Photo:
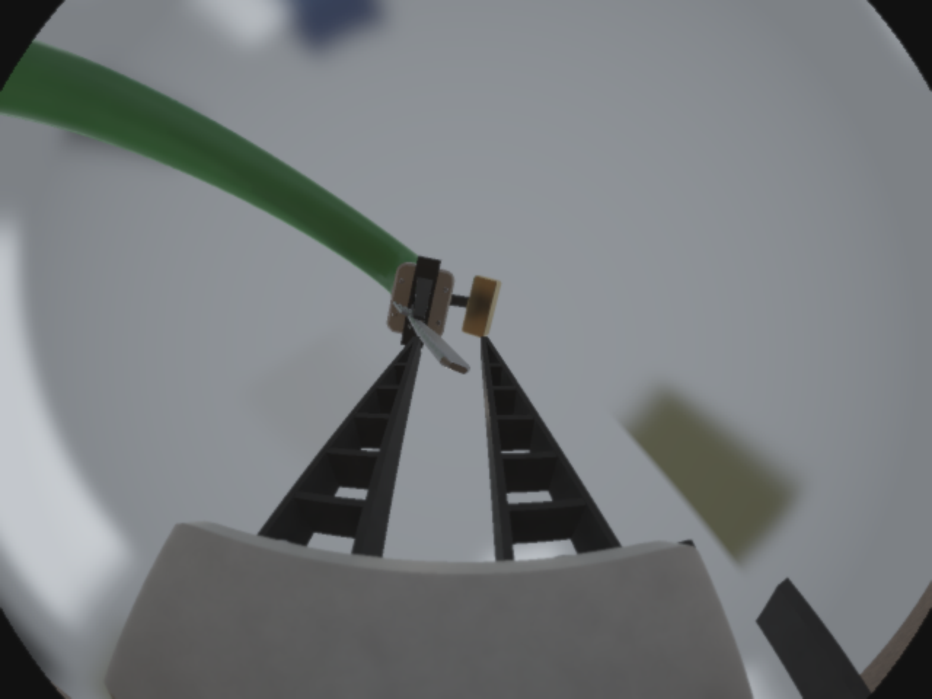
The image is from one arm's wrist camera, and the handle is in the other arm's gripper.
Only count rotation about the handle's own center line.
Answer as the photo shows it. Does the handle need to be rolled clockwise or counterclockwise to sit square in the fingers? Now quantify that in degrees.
16° counterclockwise
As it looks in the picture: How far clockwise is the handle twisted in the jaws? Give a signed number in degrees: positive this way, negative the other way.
16
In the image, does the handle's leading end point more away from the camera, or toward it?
Toward
